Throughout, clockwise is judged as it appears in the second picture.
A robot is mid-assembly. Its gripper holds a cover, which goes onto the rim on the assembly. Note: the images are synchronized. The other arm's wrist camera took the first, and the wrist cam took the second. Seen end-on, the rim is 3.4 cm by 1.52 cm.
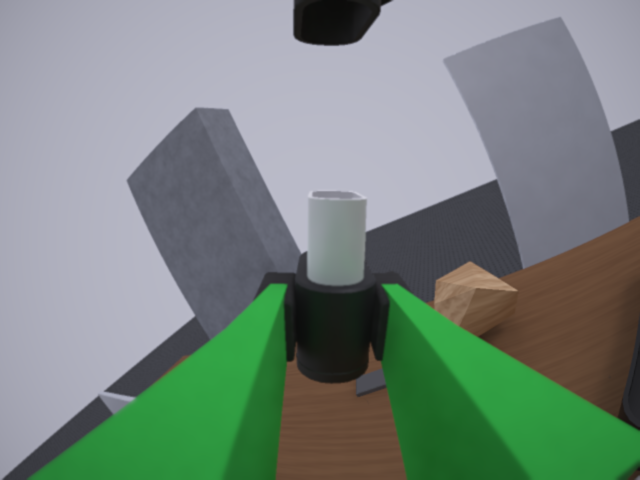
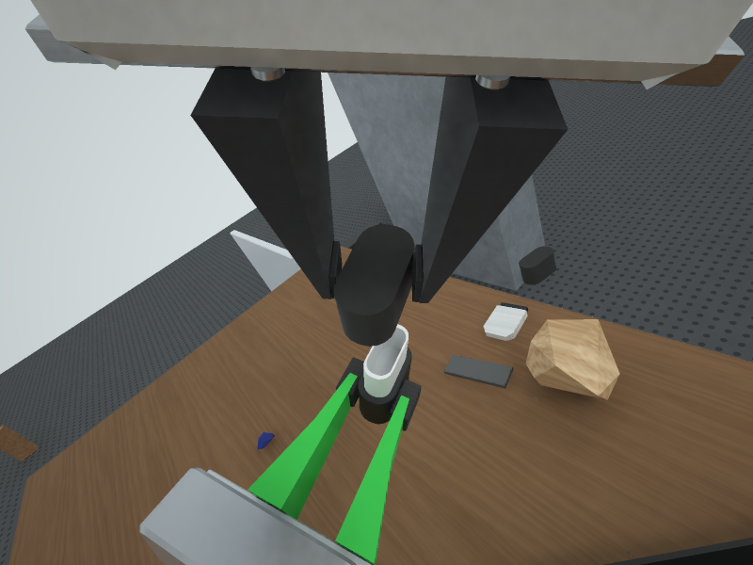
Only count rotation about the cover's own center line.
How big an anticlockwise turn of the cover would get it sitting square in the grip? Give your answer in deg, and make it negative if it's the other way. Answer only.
18
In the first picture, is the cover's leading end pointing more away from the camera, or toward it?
toward
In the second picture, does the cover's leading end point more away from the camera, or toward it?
away
